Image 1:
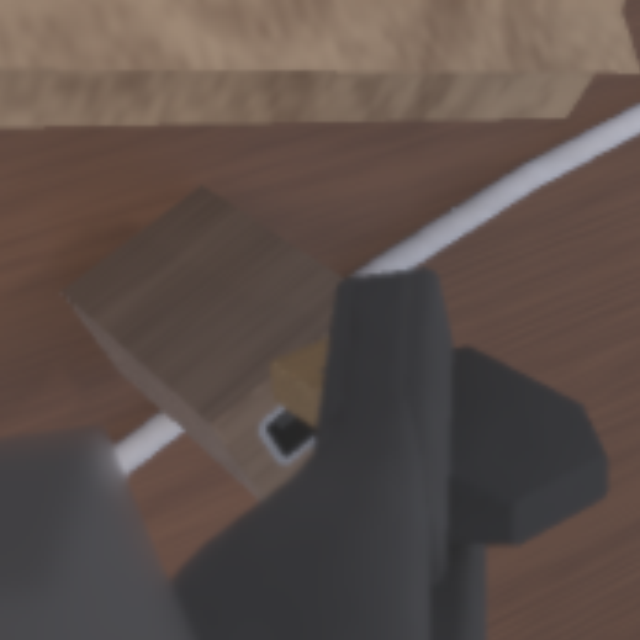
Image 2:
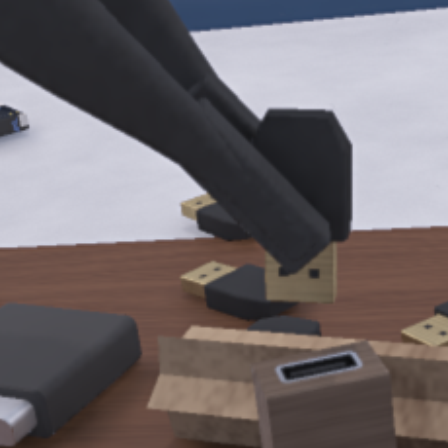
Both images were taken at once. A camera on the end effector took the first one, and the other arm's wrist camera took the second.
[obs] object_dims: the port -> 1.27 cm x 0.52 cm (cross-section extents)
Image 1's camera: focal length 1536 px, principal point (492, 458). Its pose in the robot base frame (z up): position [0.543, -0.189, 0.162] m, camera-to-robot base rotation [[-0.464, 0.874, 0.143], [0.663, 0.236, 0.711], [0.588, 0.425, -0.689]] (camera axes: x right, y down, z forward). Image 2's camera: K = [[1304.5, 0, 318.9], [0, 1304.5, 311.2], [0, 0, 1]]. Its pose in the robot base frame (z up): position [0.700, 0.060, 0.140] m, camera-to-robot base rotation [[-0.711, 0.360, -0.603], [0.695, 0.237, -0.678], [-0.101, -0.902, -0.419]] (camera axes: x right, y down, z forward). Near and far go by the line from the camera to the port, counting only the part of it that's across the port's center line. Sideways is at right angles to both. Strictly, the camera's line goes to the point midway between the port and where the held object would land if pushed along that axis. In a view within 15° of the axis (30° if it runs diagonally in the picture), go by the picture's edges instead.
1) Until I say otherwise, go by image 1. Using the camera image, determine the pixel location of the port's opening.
(320, 405)

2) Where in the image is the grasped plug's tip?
(321, 359)

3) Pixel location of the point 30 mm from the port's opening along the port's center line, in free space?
(488, 537)

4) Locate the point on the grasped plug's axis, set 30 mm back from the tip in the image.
(533, 483)

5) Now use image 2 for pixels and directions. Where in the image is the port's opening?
(318, 367)

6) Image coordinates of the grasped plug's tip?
(301, 297)

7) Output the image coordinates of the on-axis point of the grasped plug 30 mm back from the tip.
(299, 132)

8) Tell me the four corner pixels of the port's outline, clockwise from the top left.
(279, 368), (350, 353), (358, 366), (285, 381)

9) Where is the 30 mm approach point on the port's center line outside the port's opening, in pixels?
(299, 201)

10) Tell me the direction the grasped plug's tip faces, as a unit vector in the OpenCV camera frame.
[0.01, 0.90, 0.43]

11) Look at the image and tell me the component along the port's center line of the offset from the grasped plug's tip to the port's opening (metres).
0.0084 m

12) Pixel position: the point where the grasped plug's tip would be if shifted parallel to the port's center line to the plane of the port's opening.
(306, 340)

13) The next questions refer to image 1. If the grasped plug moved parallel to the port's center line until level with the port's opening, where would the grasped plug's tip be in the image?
(278, 327)

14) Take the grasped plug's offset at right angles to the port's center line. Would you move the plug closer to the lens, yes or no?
No

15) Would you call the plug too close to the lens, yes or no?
Yes

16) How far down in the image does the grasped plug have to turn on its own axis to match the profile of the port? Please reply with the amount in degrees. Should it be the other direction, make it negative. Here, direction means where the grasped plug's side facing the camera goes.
22

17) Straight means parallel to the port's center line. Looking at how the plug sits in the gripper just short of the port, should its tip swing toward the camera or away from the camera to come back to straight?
Its tip should swing 3° away from the camera.

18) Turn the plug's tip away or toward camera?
away

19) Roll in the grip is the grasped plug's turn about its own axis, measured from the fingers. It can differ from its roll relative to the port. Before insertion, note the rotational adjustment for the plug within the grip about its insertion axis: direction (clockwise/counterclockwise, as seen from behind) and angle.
Counterclockwise, 10°

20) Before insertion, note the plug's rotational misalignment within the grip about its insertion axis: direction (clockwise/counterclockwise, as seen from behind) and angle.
Clockwise, 10°

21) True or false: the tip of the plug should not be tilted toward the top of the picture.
False

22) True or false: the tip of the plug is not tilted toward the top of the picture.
True
